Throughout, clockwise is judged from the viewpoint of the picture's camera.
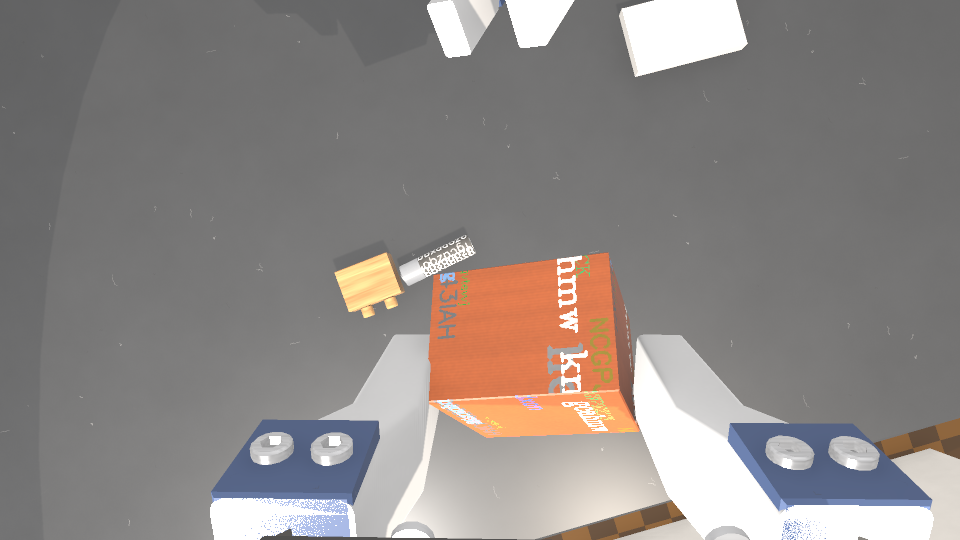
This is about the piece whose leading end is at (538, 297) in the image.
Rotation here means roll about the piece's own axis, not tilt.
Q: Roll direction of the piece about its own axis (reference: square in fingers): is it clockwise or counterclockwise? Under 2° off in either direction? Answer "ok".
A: Counterclockwise
